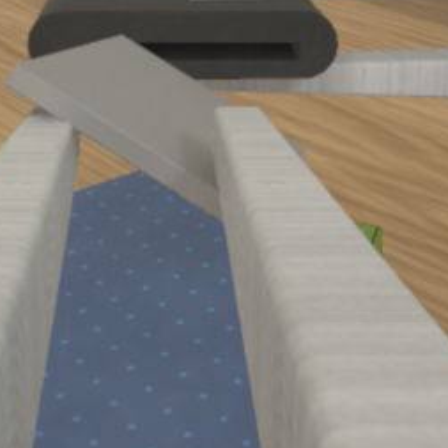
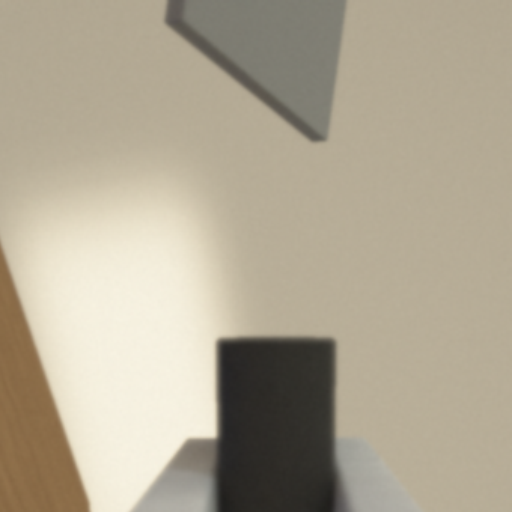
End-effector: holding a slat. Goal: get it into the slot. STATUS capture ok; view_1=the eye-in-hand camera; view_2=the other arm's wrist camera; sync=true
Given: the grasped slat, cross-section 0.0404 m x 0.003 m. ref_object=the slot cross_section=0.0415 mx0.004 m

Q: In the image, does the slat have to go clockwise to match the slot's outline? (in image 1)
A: No.
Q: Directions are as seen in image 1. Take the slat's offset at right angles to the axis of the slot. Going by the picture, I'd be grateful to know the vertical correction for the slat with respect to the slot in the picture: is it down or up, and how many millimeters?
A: Up, 2 mm
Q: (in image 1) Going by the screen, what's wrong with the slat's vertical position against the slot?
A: It's low
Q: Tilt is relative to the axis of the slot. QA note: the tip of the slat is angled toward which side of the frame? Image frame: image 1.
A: Right
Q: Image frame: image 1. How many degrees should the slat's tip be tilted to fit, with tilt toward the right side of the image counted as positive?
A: -8.0°
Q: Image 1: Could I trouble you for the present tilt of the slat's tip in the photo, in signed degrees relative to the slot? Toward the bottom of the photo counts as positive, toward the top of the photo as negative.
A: +7.9°
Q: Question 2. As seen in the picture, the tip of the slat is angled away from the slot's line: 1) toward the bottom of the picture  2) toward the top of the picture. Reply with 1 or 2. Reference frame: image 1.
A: 1
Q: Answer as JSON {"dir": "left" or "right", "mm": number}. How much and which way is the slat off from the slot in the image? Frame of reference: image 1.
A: {"dir": "left", "mm": 1}
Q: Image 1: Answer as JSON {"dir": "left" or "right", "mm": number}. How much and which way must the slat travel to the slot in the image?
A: {"dir": "right", "mm": 1}
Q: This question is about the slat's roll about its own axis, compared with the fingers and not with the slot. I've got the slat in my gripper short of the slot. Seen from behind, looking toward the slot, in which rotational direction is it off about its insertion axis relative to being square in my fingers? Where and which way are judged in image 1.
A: Clockwise
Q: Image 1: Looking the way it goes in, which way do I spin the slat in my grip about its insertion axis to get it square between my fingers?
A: Counterclockwise
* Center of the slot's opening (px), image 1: (205, 51)
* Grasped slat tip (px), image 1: (208, 98)
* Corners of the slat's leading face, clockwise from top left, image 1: (122, 34), (304, 148), (296, 162), (114, 48)
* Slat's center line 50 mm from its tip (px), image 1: (179, 132)
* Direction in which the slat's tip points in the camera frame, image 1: [0.14, -0.12, 0.98]
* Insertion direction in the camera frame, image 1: [0.00, -0.25, 0.97]
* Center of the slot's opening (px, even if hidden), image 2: (267, 340)
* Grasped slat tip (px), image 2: (255, 89)
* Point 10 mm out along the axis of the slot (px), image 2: (267, 271)
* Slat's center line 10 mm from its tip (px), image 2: (264, 23)
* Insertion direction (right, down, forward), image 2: [0.00, 0.99, 0.10]
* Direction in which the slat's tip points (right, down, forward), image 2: [-0.14, 0.99, -0.04]
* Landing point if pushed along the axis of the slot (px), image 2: (255, 340)
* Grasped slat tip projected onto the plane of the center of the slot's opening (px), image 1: (199, 59)
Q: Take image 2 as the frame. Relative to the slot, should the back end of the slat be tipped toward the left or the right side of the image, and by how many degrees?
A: Toward the left side, 8.0 degrees
